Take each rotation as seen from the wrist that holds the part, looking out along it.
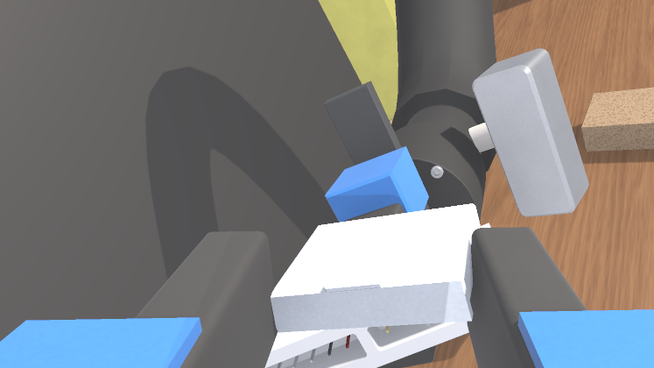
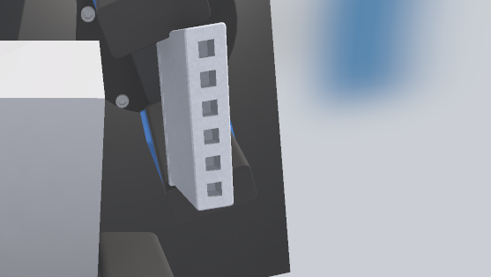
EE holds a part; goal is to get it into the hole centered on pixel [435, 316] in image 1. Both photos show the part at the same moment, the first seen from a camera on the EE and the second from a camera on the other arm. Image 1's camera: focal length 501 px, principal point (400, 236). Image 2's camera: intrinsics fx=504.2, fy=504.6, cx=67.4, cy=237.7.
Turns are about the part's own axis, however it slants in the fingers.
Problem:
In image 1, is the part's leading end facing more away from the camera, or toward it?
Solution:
away
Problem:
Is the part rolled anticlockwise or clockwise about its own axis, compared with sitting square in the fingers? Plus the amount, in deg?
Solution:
anticlockwise, 16°
